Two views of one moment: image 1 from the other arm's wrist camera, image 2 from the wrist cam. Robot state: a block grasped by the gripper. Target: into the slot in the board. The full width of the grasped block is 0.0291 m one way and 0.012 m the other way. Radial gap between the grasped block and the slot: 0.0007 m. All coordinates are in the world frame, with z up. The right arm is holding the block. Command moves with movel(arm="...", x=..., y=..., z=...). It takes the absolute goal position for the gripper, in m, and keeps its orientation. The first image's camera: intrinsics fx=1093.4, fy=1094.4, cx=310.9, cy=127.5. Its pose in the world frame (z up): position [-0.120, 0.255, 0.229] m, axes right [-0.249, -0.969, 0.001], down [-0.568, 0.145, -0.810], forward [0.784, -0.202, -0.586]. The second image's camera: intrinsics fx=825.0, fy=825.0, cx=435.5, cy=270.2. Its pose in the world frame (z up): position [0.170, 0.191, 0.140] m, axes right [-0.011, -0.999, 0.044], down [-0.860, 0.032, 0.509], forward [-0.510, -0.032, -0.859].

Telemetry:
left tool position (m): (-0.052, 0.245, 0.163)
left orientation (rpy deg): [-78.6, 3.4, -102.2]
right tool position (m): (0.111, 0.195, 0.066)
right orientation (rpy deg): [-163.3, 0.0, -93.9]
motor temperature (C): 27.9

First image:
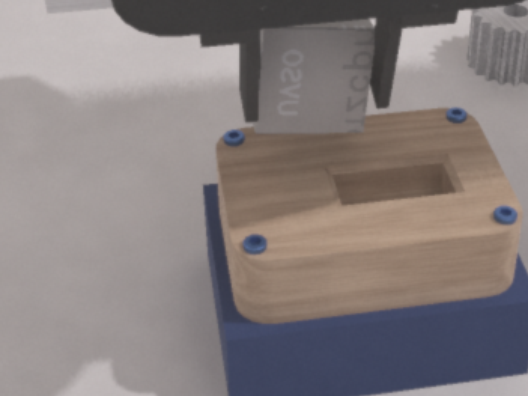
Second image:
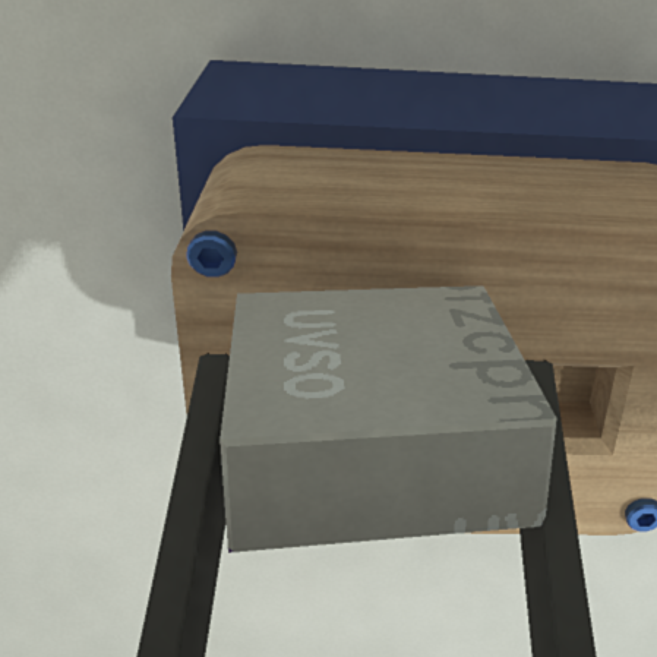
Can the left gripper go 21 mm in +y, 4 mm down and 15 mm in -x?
movel(arm="left", x=-0.067, y=0.266, z=0.159)
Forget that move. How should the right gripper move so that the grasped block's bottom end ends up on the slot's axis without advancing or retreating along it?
movel(arm="right", x=0.092, y=0.176, z=0.066)
